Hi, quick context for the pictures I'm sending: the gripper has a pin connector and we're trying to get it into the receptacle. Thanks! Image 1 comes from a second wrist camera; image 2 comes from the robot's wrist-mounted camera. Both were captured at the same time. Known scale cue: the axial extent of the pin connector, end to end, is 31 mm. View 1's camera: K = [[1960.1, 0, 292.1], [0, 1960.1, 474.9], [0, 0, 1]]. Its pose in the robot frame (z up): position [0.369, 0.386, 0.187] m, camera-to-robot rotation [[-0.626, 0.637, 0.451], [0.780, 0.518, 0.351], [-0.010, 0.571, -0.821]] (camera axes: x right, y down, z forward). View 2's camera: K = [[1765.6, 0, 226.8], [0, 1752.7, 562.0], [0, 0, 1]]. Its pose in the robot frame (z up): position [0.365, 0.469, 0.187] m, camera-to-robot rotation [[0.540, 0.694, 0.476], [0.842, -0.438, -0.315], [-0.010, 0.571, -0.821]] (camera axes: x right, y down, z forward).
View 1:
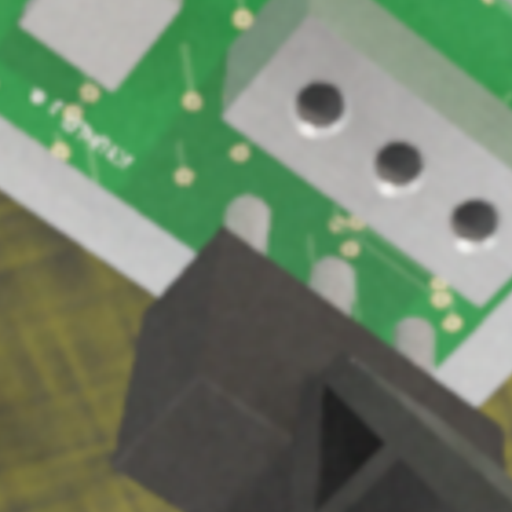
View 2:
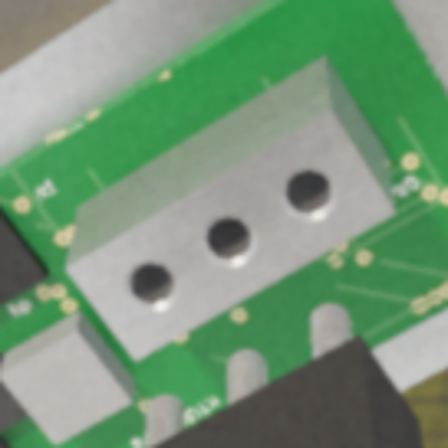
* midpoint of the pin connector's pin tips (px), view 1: [331, 276]
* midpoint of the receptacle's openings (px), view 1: [398, 167]
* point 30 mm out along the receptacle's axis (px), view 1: [414, 368]
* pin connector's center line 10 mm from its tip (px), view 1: [327, 348]
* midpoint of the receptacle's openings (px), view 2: [228, 241]
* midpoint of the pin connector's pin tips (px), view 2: [246, 366]
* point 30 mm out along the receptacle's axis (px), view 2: [225, 415]
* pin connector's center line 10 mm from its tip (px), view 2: [248, 432]
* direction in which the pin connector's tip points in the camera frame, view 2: [0.00, -0.61, 0.79]
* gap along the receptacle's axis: 11.3 mm
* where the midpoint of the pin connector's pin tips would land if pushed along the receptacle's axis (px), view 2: [246, 305]
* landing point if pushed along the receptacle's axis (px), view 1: [331, 206]
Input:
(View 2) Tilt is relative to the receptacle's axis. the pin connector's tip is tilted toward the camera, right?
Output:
yes
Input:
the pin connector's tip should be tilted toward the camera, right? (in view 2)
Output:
no
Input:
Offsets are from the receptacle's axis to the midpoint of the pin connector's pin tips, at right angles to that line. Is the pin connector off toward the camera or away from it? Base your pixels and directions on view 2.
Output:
away
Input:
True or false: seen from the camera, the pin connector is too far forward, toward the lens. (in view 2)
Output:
False
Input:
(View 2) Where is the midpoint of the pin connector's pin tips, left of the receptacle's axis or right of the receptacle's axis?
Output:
right
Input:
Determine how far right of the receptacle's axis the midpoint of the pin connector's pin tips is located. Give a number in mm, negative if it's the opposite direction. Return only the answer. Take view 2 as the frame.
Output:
1.6
